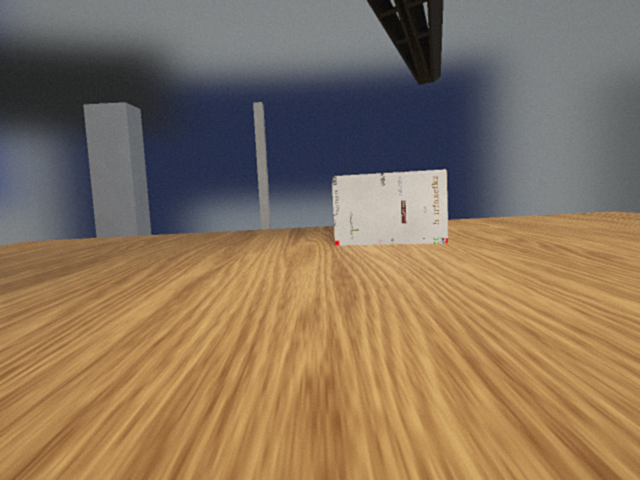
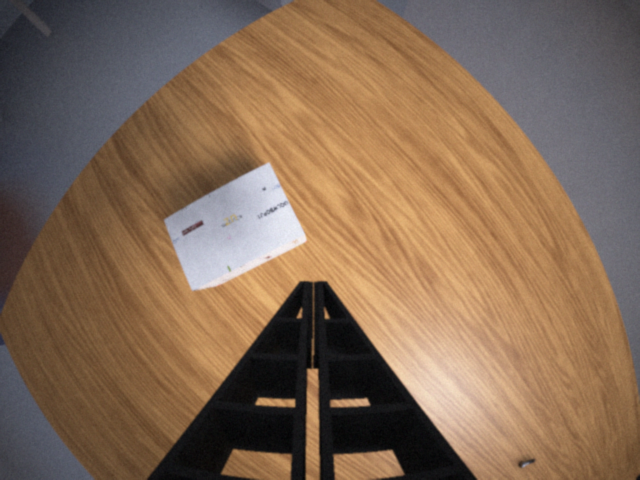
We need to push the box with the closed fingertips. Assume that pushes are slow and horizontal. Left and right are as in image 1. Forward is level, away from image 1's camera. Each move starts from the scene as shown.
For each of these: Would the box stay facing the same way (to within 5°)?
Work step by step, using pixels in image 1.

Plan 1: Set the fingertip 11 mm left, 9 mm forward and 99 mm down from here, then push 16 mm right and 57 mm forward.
Center of mass: (392, 207)
Path: (413, 236) to (419, 228)
Looking along the push, its line passes 19 mm right of the center of mass.
Pushing on the right turns it counterclockwise.
Answer: No.

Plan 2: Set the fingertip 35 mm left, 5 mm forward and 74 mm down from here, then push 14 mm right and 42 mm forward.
Center of mass: (392, 207)
Path: (377, 200) to (389, 198)
The line of the push goes through the center of mass.
That leaves almost no lever to turn it.
Answer: Yes.
